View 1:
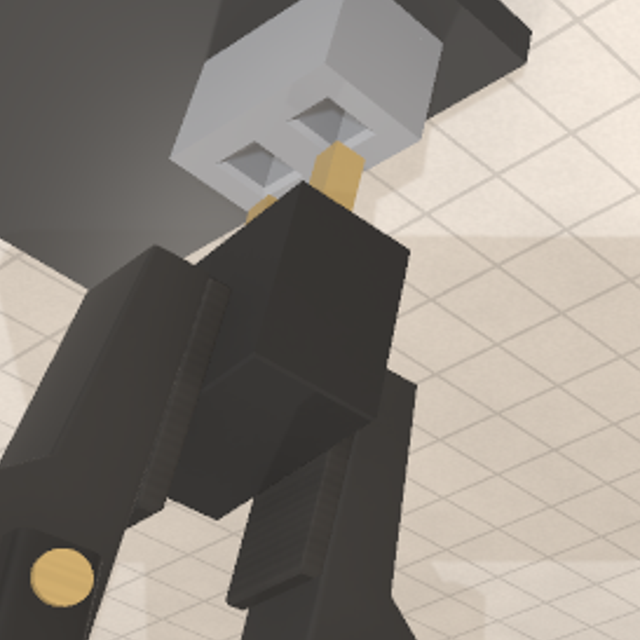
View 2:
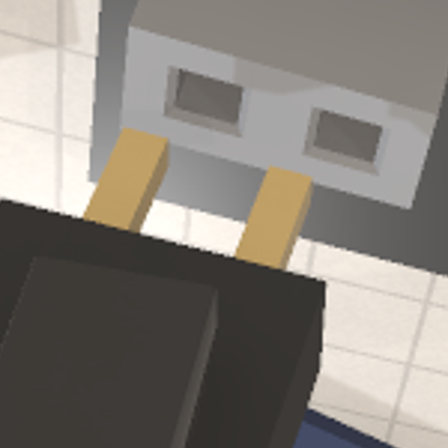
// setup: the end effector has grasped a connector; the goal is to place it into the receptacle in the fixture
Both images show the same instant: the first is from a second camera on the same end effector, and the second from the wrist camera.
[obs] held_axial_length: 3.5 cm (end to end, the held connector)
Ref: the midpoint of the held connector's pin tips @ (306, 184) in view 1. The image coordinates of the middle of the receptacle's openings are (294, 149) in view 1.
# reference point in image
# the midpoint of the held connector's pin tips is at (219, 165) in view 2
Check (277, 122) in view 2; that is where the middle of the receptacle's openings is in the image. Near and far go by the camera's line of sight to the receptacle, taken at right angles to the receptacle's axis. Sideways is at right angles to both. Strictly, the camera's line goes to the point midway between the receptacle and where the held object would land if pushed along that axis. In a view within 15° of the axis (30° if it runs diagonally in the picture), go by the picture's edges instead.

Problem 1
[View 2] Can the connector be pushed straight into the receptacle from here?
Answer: No. Swing the connector's rear end 3 deg right, pivoting on its tip. Twist it 5 deg clockwise, as seen from its rear end. Shift the connector 3.4 mm right. Then push it straight in.
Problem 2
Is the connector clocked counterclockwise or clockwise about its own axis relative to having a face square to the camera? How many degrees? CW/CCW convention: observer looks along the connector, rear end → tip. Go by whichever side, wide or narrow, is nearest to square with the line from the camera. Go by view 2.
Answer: counterclockwise, 13 deg
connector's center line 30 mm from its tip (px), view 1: (246, 399)
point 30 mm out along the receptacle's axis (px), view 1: (230, 362)
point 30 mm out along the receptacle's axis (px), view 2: (188, 403)
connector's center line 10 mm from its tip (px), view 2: (181, 256)
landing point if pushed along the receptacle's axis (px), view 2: (238, 107)
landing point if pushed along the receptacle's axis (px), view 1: (319, 140)
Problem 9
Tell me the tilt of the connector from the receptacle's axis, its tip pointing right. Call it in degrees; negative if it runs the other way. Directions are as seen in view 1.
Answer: 0
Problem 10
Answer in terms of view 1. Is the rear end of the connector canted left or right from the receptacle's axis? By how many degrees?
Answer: 0 deg
